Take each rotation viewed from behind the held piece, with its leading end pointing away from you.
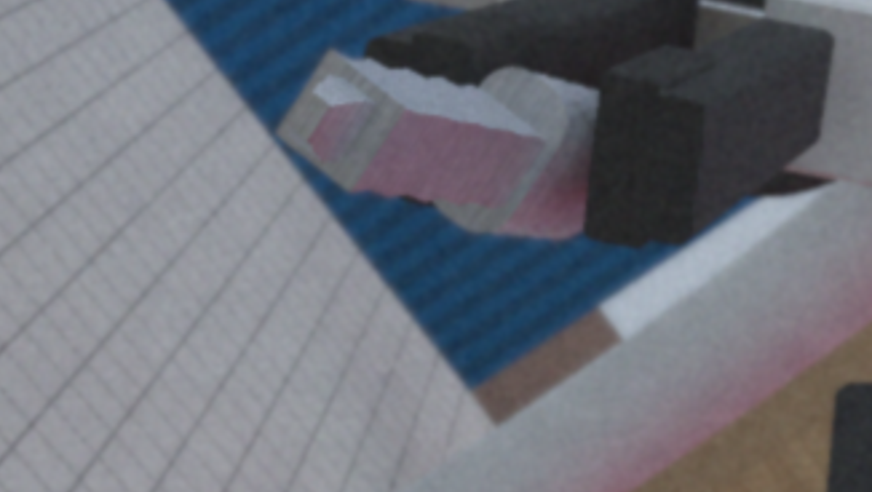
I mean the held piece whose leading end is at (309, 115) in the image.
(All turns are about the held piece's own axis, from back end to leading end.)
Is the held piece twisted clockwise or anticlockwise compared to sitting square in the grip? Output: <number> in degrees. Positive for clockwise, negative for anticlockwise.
-25.2
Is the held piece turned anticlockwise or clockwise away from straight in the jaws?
anticlockwise
